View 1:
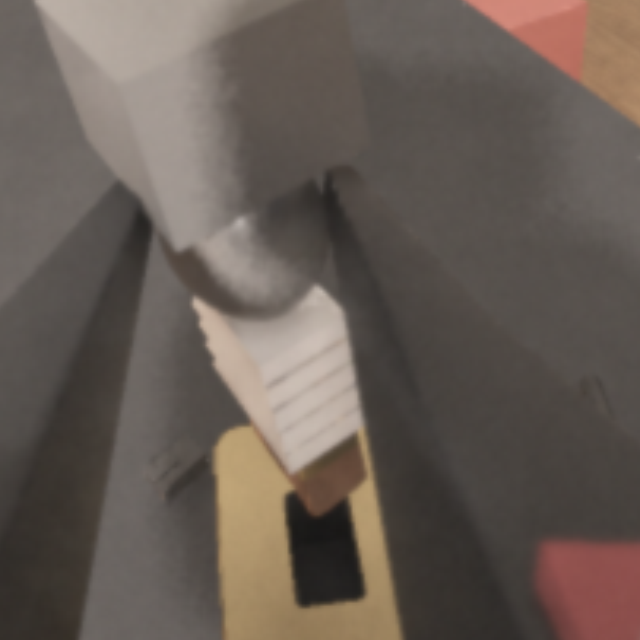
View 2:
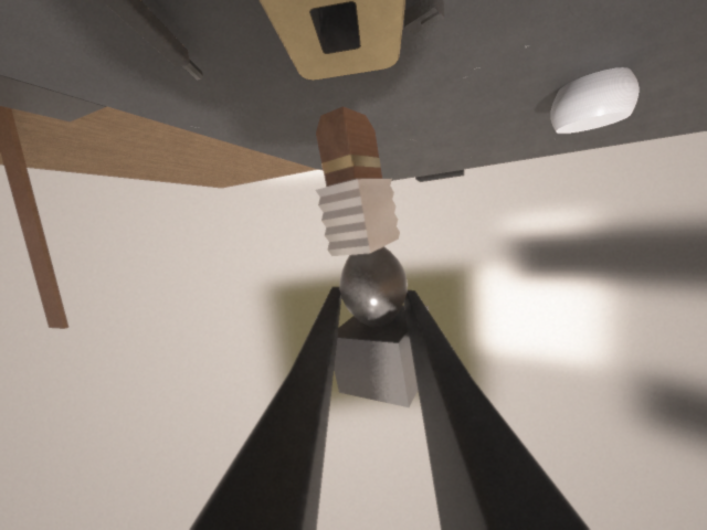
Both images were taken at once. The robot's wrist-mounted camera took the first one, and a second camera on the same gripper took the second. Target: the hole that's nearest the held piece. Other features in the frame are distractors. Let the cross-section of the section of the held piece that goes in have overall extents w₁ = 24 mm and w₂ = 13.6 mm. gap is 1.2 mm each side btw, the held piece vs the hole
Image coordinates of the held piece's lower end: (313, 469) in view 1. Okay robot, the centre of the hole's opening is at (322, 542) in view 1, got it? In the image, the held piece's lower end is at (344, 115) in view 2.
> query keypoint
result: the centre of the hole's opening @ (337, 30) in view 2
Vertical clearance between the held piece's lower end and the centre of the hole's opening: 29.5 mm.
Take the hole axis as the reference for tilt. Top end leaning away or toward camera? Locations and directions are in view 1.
away
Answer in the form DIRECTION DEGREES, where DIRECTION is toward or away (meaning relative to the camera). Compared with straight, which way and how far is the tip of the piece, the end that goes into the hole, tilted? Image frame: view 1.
toward 3.8
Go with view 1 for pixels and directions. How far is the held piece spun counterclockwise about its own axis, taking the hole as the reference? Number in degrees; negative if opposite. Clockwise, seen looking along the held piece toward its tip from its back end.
25.7
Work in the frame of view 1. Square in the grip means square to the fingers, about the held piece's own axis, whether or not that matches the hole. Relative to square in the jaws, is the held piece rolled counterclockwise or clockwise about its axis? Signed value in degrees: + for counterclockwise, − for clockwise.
29.3
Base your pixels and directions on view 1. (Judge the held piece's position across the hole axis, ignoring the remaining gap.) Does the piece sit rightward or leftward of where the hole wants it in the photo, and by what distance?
Rightward, 0.8 mm
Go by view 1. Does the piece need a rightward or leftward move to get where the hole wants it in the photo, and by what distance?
Leftward, 0.8 mm
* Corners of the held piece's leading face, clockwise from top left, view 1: (271, 452), (310, 426), (358, 488), (317, 517)
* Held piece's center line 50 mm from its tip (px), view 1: (264, 301)
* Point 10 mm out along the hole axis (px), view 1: (318, 519)
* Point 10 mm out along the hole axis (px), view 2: (340, 60)
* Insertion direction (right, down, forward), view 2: [-0.10, -0.98, -0.15]
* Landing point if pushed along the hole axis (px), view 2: (335, 31)
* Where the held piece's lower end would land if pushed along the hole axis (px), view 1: (326, 541)
